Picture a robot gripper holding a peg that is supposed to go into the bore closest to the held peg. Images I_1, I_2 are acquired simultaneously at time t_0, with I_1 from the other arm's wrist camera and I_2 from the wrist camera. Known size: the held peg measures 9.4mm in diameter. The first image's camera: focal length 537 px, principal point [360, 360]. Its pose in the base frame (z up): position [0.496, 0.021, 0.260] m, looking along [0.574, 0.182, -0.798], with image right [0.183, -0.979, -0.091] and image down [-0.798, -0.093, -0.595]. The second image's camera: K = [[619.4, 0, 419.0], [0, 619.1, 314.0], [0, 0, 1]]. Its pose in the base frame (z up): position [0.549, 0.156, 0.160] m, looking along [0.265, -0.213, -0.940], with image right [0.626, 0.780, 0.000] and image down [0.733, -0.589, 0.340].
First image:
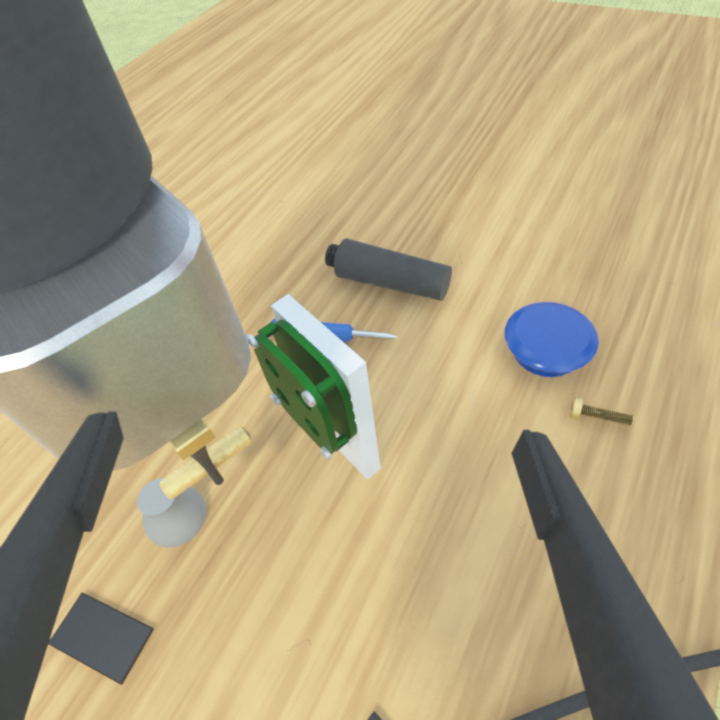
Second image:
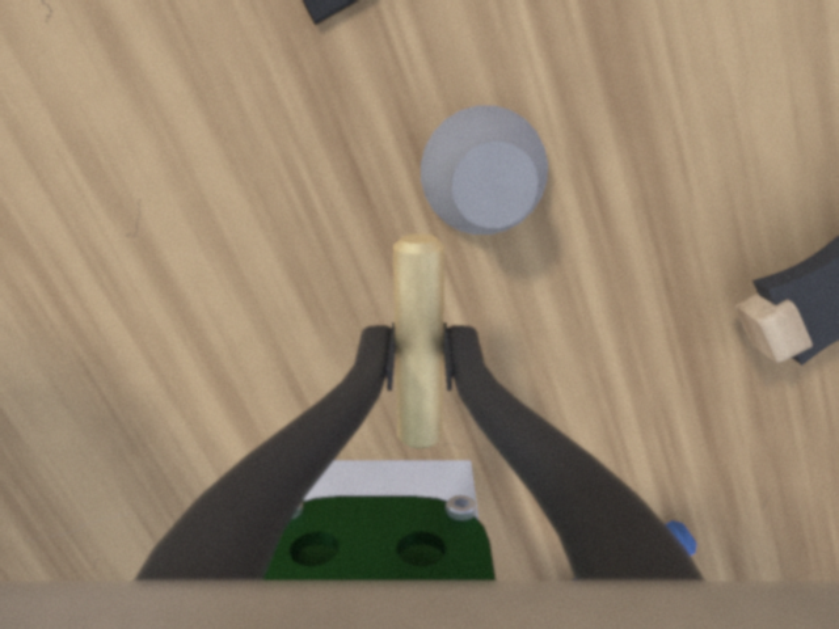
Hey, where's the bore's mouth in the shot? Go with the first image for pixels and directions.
[282, 396]
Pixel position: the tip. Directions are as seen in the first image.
[247, 433]
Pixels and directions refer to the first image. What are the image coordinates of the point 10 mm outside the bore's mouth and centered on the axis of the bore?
[265, 409]
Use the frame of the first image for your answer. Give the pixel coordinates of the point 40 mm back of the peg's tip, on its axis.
[170, 487]
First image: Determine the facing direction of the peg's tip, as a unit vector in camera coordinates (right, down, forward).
[0.76, -0.53, 0.38]
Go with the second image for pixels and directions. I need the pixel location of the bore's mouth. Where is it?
[421, 548]
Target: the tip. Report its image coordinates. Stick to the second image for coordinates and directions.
[420, 439]
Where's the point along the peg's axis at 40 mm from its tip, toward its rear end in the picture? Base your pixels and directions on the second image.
[419, 254]
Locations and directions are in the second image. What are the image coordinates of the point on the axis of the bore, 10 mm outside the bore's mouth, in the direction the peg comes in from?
[421, 508]
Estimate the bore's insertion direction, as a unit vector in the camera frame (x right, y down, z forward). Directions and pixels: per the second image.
[0.00, 0.94, 0.34]
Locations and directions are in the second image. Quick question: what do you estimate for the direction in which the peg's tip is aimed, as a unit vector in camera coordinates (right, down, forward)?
[0.00, 0.92, 0.39]
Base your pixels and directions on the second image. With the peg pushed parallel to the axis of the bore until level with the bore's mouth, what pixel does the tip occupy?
[420, 526]
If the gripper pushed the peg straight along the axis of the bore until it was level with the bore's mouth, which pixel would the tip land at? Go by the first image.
[286, 404]
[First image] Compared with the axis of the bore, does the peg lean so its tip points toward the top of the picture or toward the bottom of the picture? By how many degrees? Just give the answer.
down, 1°
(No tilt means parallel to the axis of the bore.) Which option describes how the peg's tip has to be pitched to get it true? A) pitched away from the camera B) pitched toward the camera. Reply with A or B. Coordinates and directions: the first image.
B
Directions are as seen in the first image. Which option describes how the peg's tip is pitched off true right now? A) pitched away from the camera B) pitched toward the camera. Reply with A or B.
A
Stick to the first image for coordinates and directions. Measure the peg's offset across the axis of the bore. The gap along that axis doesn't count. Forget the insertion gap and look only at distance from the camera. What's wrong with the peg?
Too far from the camera.
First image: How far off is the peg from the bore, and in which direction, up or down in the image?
4.0 mm down
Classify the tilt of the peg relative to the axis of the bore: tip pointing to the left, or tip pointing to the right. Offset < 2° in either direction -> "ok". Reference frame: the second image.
ok
